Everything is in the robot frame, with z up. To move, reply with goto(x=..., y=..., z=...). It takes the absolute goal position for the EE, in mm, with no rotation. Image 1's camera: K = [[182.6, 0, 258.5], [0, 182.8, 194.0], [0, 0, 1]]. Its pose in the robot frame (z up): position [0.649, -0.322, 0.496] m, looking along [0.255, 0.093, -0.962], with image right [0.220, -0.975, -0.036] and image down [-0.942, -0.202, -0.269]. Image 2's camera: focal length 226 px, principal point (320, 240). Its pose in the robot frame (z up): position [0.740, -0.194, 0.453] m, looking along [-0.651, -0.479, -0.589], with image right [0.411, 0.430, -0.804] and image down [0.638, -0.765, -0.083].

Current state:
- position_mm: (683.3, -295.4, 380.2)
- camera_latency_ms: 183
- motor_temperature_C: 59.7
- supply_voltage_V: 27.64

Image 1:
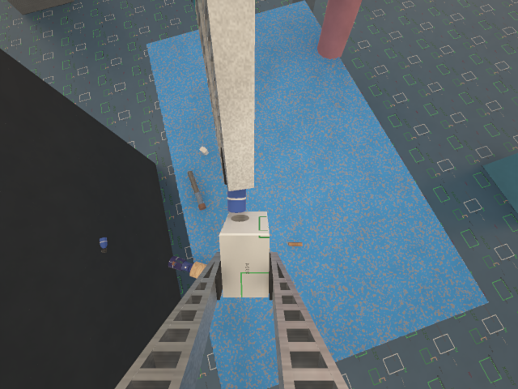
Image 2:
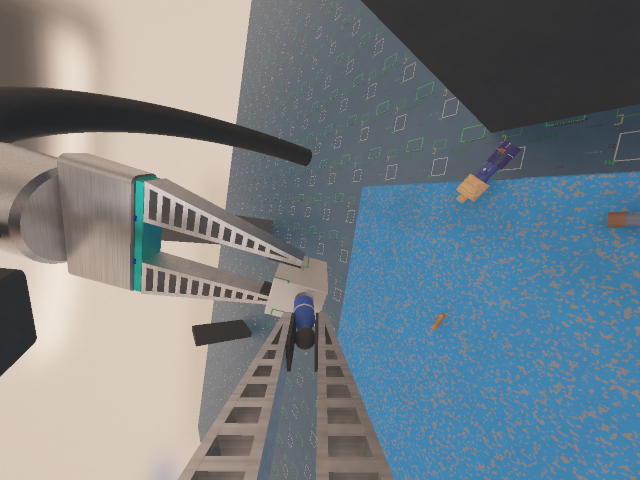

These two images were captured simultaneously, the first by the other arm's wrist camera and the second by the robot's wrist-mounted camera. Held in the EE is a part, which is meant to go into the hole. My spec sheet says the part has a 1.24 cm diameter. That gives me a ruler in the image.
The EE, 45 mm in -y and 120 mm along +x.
goto(x=803.3, y=-340.4, z=380.2)
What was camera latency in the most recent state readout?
183 ms
